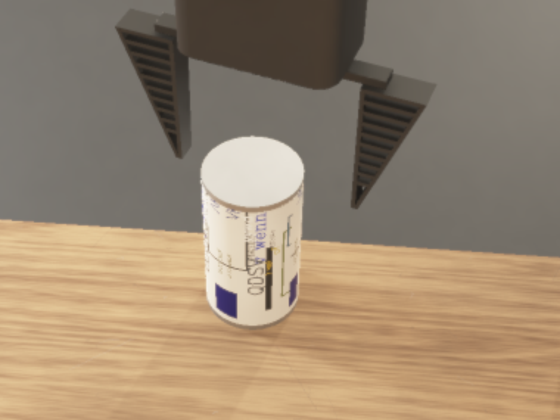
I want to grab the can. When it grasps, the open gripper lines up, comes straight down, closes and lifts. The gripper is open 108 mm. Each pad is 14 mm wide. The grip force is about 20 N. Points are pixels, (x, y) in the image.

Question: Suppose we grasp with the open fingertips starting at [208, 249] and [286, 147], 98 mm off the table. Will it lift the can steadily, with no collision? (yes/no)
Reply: yes
